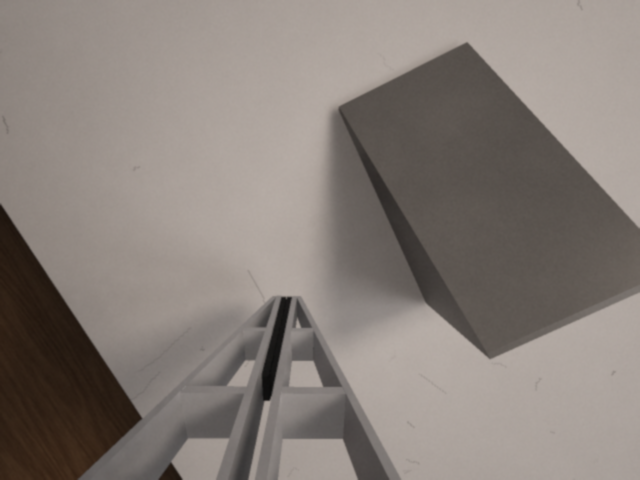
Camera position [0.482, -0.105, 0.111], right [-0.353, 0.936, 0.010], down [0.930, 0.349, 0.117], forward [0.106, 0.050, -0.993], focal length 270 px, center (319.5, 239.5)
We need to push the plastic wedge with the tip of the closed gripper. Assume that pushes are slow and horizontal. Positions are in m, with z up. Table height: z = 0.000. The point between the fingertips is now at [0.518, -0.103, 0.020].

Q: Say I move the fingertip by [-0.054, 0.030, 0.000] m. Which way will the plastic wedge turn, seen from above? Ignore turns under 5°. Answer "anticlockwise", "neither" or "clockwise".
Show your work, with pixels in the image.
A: The push goes from [287, 305] to [427, 189].
In the image, it goes mostly right.
The center of mass is at [476, 210]. Projected to the push's height, it's at [485, 210].
The push's line passes above the center of mass.
Pushing right, above the center of mass, turns it clockwise.
Answer: clockwise

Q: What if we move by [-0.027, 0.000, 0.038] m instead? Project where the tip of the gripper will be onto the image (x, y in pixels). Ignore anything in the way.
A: [312, 252]

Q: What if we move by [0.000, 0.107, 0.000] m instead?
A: [560, 403]

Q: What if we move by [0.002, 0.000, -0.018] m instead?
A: [290, 295]

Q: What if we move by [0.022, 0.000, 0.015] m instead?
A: [257, 387]
